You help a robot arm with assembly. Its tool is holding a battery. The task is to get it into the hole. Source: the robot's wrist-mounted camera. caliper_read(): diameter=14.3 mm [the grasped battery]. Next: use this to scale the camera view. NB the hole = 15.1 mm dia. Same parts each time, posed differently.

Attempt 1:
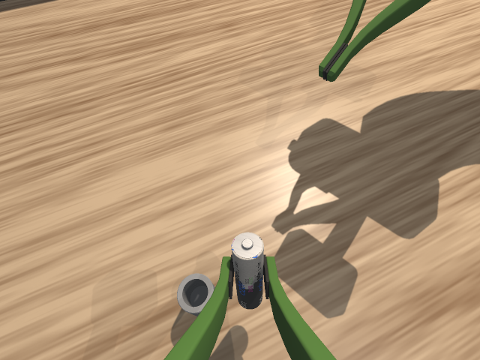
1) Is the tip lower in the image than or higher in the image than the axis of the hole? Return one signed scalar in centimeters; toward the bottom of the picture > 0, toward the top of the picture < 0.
+0.26
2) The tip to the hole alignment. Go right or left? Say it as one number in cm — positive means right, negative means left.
-3.19
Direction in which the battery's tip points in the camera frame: [0.05, 0.76, 0.65]
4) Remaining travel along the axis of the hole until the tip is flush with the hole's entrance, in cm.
Hard to tell when looking along the axis: about 0.00 to 1.20 cm. A look from the side would help.

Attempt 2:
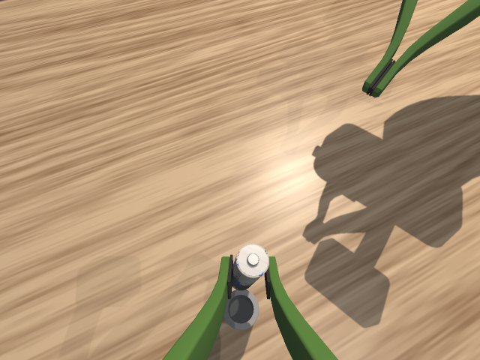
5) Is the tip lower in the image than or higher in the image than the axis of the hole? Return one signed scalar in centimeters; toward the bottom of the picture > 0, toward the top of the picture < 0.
-1.61
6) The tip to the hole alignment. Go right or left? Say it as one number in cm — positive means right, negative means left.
-0.01
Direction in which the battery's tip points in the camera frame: [-0.10, 0.49, 0.86]
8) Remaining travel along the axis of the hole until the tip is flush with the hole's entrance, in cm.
Hard to tell when looking along the axis: about 0.00 to 1.70 cm. A look from the side would help.

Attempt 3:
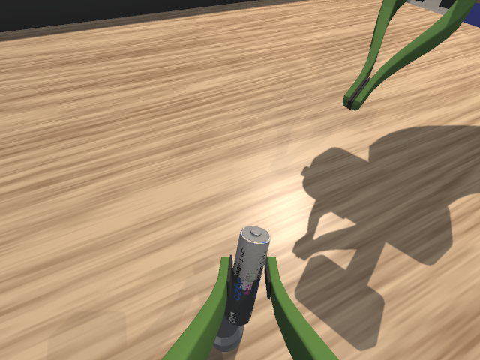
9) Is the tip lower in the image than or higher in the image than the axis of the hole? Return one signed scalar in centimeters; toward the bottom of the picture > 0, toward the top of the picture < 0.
-0.25
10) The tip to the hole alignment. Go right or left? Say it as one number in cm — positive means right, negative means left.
-0.69
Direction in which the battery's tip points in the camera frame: [-0.17, 0.92, 0.35]
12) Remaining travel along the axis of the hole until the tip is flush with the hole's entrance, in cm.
Hard to tell when looking along the axis: about 0.00 to 1.70 cm. A look from the side would help.

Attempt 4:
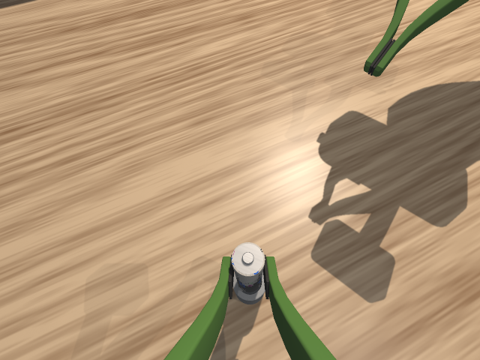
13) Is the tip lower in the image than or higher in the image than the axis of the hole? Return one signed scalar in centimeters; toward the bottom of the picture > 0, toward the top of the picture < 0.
-0.02
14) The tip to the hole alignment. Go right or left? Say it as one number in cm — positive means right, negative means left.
+0.03
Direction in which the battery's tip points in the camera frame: [0.04, 0.52, 0.85]
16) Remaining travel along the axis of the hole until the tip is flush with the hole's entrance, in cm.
Hard to tell when looking along the axis: about 0.00 to 1.50 cm. A look from the side would help.

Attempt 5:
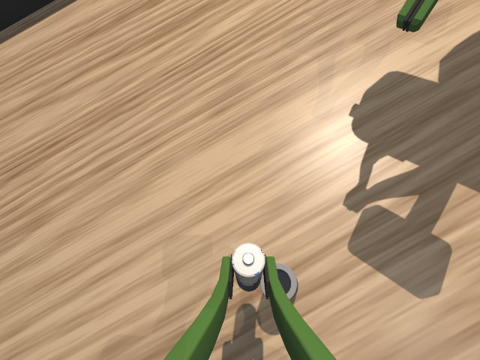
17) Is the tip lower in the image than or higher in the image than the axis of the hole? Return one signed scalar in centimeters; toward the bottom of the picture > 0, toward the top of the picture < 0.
-0.21
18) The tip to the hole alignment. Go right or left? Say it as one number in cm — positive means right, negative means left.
+1.71
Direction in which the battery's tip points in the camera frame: [0.03, 0.51, 0.86]
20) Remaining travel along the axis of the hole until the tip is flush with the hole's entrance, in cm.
Hard to tell when looking along the axis: about 0.00 to 1.20 cm. A look from the side would help.

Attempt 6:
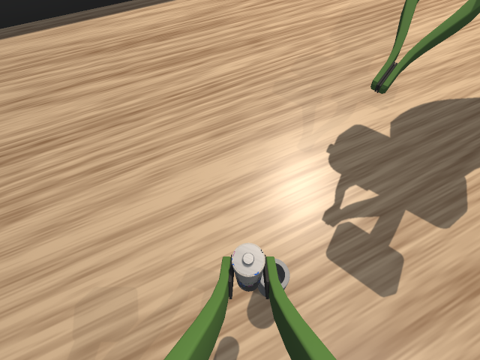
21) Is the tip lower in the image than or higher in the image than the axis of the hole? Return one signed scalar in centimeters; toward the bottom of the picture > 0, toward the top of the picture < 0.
+0.75
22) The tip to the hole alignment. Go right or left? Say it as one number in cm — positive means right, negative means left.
+1.72
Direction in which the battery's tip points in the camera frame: [0.03, 0.51, 0.86]
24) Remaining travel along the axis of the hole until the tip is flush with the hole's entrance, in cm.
Hard to tell when looking along the axis: about 1.20 to 3.10 cm. A look from the side would help.
